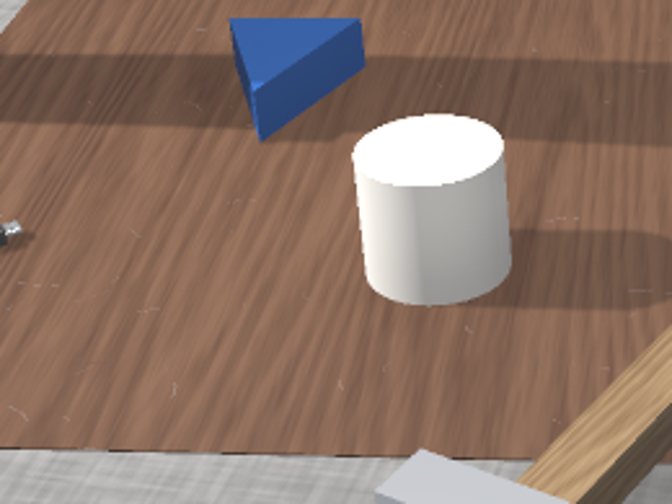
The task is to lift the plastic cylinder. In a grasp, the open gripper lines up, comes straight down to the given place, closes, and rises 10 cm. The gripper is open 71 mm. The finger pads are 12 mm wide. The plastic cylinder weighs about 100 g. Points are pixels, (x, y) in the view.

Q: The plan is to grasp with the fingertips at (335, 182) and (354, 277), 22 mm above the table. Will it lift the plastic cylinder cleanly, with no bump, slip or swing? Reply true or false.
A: false
